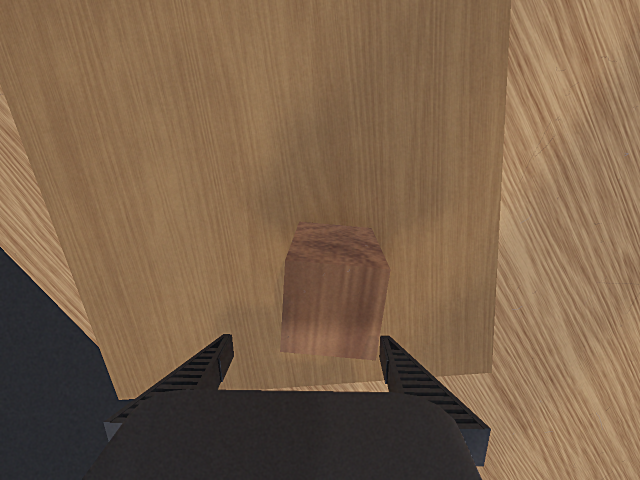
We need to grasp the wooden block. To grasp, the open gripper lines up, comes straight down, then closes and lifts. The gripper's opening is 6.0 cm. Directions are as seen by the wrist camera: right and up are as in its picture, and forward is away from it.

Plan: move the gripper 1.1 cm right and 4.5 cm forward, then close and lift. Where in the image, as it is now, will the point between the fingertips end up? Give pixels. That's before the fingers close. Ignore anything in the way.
(329, 319)

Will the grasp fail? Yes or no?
No
